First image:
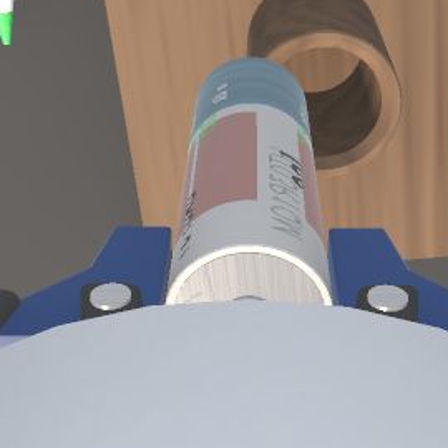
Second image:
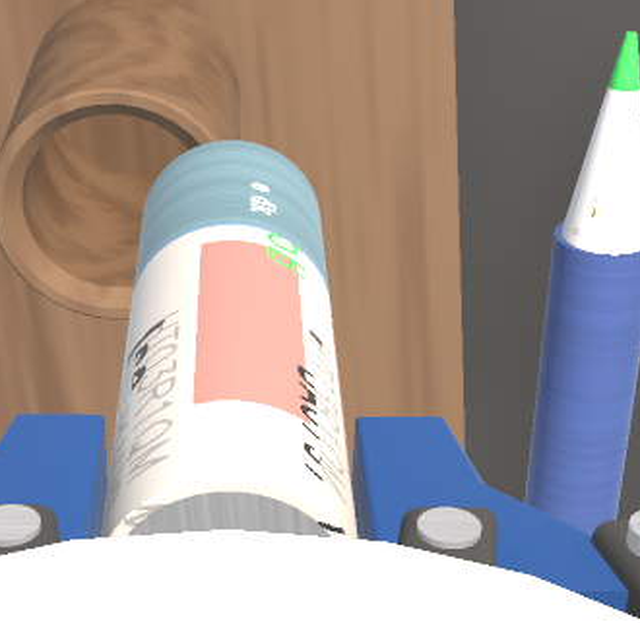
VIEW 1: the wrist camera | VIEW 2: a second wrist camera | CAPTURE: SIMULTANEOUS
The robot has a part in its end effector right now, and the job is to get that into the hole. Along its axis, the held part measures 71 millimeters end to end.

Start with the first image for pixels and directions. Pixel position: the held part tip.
(251, 109)
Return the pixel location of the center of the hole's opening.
(324, 106)
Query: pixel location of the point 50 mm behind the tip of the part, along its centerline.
(250, 239)
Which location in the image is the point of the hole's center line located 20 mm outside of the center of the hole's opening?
(331, 149)
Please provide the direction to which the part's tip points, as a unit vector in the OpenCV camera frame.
[-0.01, -0.45, 0.89]
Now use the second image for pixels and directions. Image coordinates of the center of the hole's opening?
(114, 210)
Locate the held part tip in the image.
(231, 222)
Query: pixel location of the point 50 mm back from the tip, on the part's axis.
(229, 452)
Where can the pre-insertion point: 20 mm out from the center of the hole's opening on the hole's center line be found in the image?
(101, 285)
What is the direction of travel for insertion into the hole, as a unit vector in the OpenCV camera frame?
[-0.01, -0.50, 0.87]
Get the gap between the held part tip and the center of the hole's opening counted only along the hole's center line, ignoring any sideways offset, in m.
0.0026 m
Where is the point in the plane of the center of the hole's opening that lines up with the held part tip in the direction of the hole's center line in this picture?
(231, 213)
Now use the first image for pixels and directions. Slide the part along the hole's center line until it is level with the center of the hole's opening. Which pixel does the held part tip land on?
(251, 104)
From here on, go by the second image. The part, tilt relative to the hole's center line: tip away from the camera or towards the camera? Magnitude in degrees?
0.0 deg
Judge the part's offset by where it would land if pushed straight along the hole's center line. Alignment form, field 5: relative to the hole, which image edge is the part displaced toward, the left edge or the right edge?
Right edge
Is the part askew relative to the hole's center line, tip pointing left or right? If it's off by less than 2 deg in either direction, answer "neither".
neither
